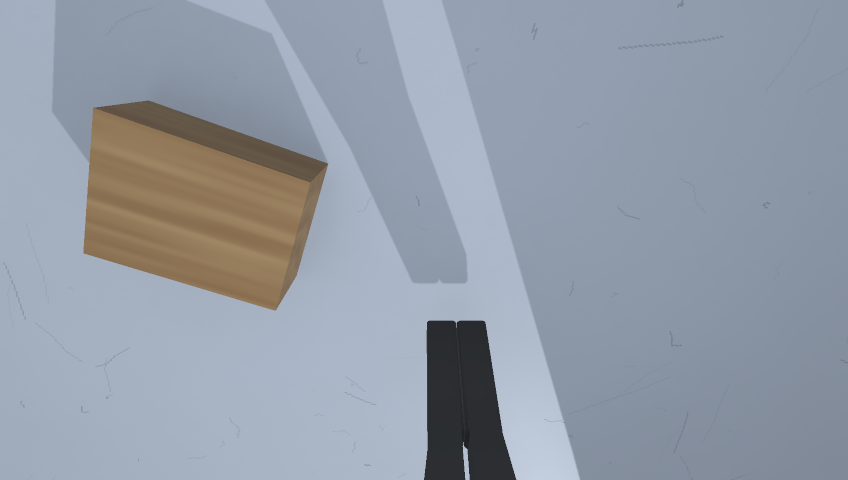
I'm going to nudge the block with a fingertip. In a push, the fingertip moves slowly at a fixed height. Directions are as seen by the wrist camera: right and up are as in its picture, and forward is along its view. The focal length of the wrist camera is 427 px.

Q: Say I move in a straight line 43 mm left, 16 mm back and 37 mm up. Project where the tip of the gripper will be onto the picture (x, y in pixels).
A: (293, 196)

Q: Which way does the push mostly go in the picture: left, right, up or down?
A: left

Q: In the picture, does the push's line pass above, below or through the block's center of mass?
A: Above it

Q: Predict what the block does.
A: It slides, and turns counterclockwise by about 15° (seen from above).

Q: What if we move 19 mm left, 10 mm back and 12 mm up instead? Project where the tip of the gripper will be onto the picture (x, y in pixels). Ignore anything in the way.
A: (387, 292)
